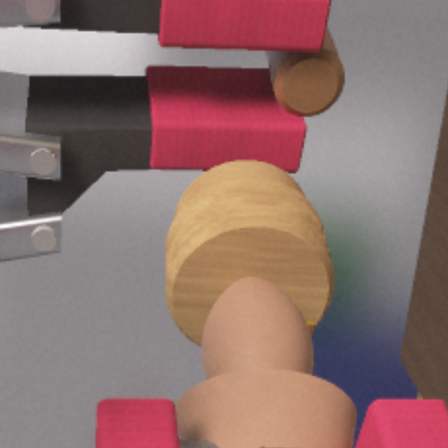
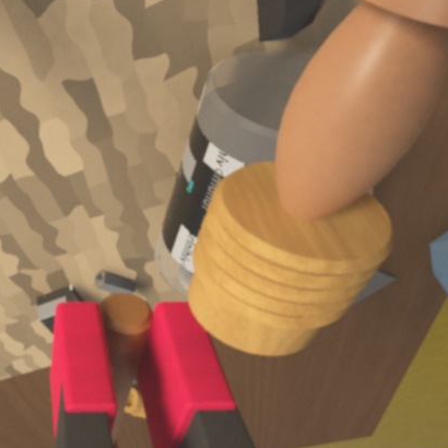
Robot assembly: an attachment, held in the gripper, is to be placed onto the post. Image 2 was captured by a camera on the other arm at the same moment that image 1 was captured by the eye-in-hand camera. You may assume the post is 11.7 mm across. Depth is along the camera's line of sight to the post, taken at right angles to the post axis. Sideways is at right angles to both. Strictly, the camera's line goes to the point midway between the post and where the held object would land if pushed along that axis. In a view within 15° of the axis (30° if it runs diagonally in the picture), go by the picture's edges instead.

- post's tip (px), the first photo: (310, 86)
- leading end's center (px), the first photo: (240, 222)
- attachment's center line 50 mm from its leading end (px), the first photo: (264, 417)
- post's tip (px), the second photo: (126, 308)
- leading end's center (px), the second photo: (251, 305)
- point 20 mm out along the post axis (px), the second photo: (145, 234)
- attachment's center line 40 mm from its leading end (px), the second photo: (368, 84)
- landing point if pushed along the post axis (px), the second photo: (231, 344)
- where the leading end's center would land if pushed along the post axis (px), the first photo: (236, 190)

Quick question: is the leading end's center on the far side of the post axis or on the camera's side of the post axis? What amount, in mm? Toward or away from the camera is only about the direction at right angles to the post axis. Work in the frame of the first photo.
far side, 15 mm

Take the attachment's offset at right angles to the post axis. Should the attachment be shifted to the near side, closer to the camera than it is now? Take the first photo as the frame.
Yes

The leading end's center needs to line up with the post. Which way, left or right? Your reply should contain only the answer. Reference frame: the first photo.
right

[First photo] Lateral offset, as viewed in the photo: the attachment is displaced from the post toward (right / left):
Left
